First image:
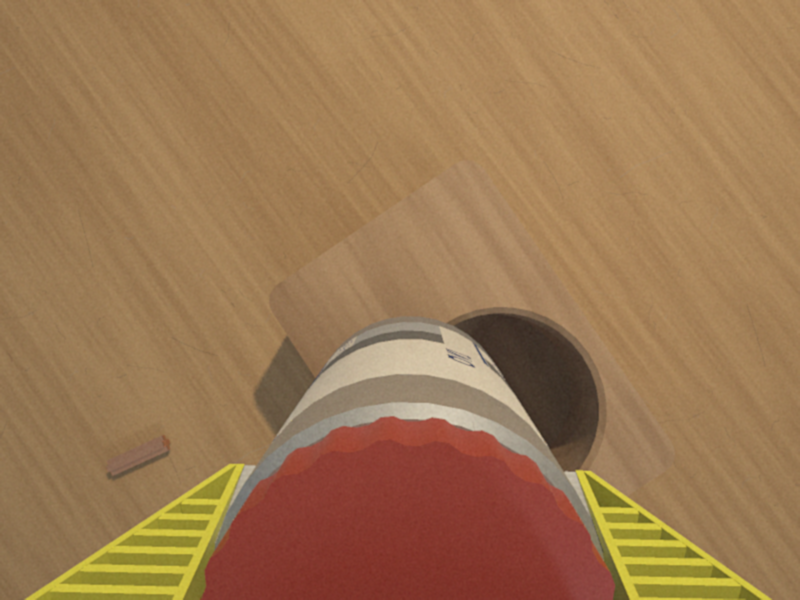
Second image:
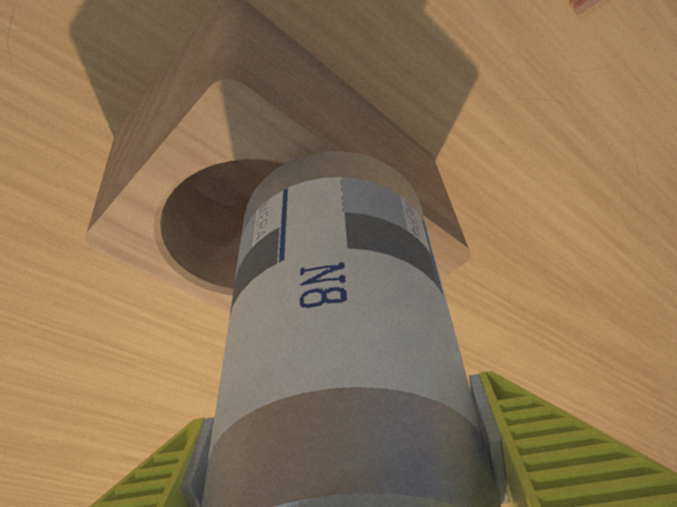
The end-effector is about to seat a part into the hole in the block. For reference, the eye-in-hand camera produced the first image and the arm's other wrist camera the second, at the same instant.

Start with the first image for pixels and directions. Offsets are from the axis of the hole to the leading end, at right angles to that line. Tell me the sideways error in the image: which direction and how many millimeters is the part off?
Left, 30.1 mm
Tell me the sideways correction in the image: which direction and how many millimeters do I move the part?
Right, 30.1 mm
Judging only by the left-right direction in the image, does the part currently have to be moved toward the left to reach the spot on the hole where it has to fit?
No
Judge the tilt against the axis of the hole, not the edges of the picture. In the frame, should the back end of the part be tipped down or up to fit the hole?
up
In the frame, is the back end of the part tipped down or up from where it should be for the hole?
down
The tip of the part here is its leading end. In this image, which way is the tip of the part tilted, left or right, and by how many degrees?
Left, 3 degrees
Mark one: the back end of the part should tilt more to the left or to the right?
left
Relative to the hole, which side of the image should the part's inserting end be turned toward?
Right
